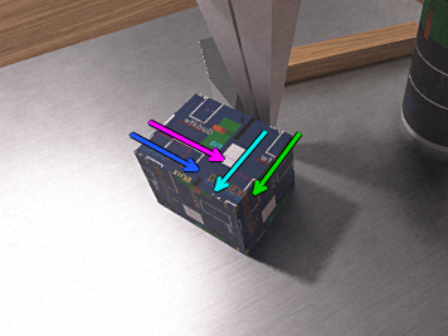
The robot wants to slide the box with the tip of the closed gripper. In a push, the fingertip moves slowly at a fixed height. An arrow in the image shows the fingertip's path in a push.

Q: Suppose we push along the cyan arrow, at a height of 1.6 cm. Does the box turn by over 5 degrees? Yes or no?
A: No
